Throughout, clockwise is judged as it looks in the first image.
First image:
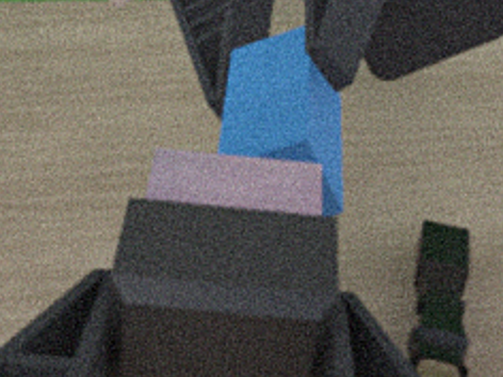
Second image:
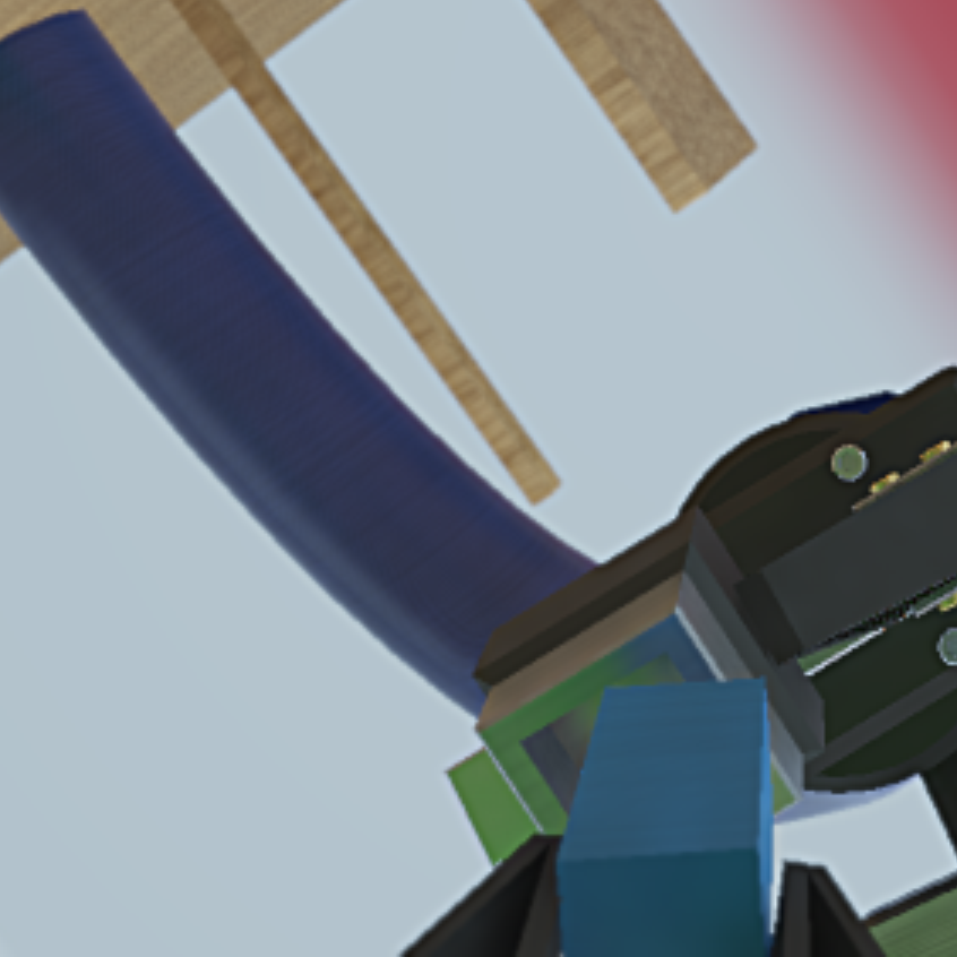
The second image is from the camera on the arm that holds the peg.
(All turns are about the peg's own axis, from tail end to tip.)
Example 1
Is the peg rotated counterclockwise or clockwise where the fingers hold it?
Clockwise
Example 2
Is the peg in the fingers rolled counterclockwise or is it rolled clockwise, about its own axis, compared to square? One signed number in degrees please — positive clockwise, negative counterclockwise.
+10.6
